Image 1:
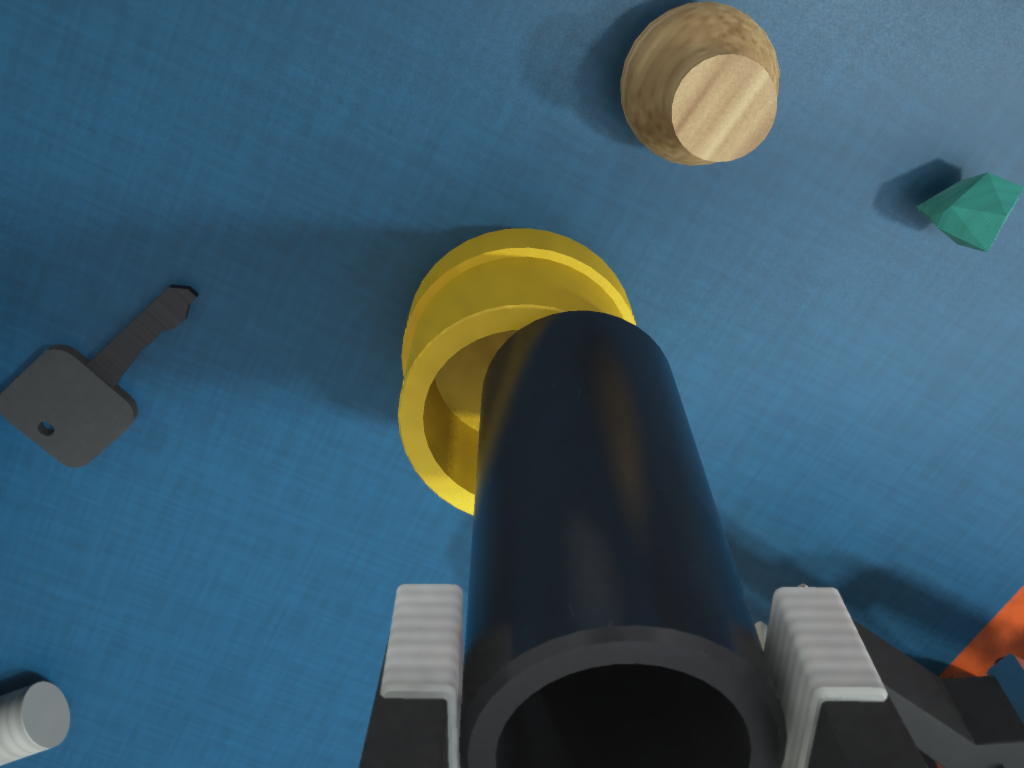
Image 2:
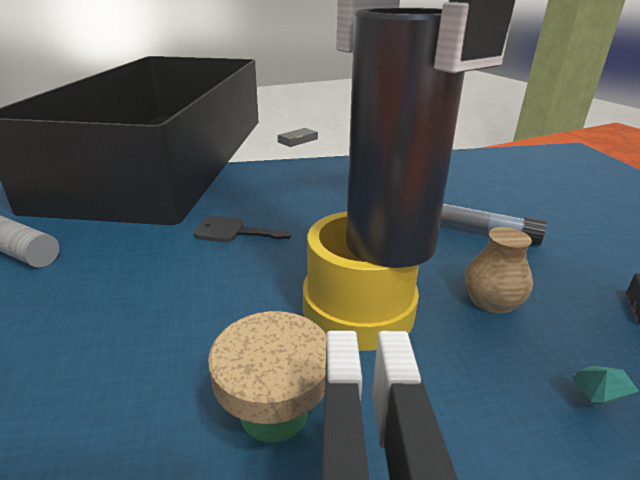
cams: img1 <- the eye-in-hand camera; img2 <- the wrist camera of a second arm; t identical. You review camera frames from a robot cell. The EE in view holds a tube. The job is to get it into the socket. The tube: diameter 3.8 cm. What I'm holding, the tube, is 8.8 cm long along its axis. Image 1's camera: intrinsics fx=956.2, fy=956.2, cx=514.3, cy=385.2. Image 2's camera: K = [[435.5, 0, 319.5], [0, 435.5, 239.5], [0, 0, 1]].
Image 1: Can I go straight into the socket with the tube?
Not yet. Shift the tube 11 mm left and 4 mm farther from the camera. Then slide it straight in.

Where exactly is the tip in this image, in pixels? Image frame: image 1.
(578, 399)

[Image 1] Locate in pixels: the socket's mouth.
(523, 421)

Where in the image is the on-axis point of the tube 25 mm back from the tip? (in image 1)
(586, 468)

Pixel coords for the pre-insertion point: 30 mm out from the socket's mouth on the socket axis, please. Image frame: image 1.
(525, 506)

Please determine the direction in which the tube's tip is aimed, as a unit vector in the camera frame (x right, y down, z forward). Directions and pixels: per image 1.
[0.00, -0.46, 0.89]

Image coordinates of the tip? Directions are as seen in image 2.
(390, 242)

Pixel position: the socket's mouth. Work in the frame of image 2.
(364, 236)

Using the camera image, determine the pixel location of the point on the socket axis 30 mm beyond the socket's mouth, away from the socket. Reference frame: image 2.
(369, 172)

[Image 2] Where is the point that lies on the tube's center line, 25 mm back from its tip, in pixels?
(395, 188)

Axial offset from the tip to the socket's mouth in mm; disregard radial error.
0 mm

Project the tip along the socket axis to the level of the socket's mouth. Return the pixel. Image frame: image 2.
(390, 243)

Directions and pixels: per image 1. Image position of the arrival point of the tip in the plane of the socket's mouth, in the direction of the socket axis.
(578, 398)
